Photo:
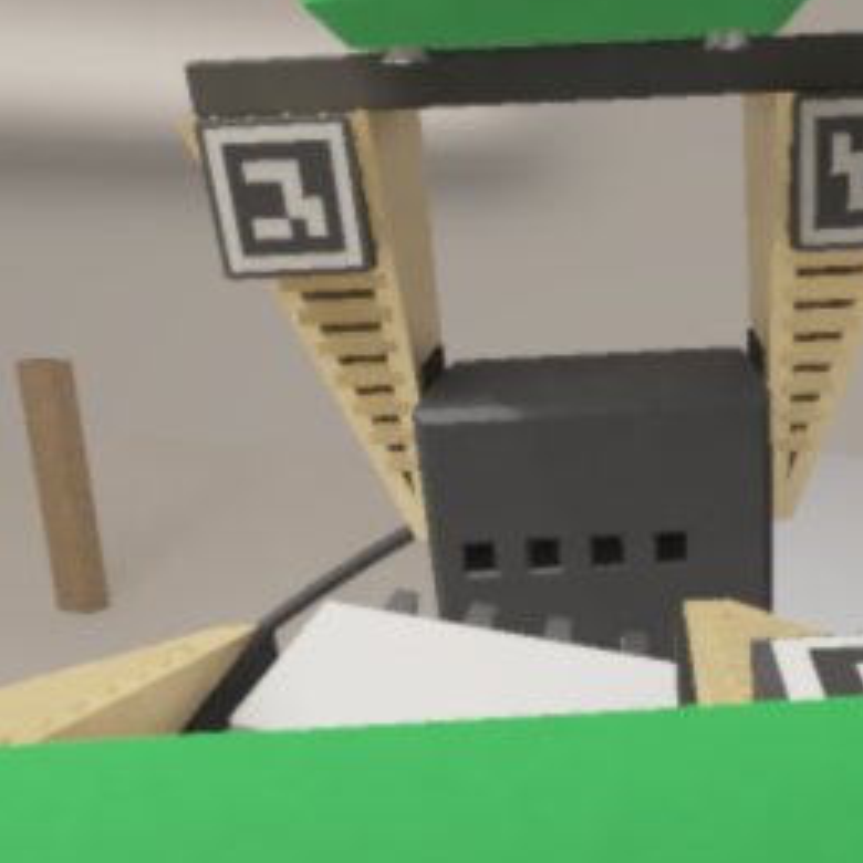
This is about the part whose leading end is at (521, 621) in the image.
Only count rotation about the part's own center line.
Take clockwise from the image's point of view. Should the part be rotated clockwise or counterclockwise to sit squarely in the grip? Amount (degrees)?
13 degrees counterclockwise
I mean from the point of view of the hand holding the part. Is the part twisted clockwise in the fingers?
yes
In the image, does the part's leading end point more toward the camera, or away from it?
away
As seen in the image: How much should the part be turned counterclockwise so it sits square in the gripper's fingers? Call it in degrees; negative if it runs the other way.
13
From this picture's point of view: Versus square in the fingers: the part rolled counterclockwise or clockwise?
clockwise
